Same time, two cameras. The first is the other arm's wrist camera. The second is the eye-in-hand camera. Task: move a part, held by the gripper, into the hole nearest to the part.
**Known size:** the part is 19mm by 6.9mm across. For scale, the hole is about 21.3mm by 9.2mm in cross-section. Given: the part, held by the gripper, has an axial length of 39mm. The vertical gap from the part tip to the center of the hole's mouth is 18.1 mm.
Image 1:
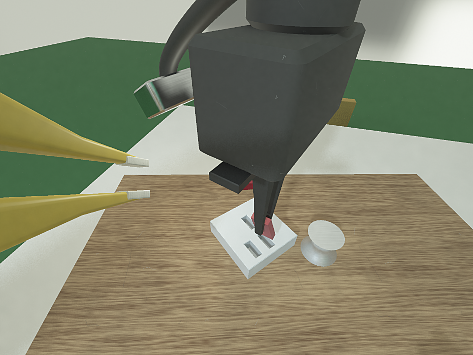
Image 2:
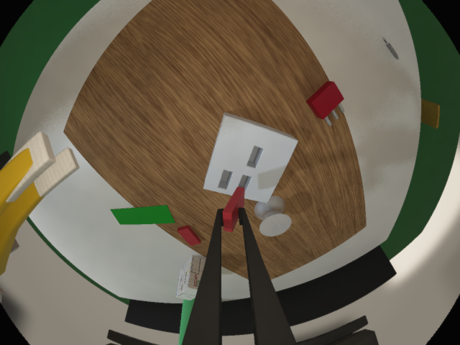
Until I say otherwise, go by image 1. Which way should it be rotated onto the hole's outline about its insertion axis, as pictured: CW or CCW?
CW
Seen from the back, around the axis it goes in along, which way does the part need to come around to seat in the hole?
Clockwise
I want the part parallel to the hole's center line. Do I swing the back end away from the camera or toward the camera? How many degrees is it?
Away, 17 degrees
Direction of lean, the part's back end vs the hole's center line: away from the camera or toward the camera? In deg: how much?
Toward, 17 degrees
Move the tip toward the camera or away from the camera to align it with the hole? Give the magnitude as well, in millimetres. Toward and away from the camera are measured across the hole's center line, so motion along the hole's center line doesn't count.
Away, 4.4 mm
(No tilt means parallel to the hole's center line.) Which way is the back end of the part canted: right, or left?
It's canted left.
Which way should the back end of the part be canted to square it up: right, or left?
It should be canted right.
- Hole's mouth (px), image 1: (266,239)
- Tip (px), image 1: (266,233)
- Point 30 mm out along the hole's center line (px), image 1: (269,223)
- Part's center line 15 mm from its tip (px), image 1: (264,228)
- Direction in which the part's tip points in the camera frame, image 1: [0.24, 0.56, 0.80]
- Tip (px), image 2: (241,195)
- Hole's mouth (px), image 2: (243,184)
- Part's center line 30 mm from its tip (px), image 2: (231,215)
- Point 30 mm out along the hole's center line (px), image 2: (247,203)
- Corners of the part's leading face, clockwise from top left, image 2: (237,186), (244,187), (244,204), (237,203)
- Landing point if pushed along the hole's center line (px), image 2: (239,185)
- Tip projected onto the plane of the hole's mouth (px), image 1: (264,242)
